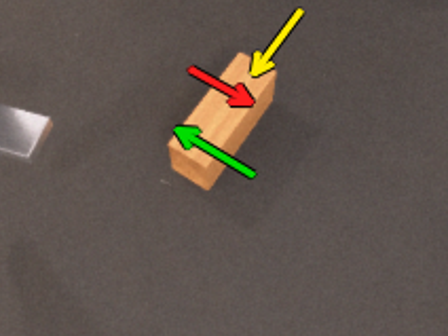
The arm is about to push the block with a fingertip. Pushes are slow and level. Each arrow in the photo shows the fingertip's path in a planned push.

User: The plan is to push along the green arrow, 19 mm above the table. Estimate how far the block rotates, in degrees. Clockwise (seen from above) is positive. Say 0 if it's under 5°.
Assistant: 48
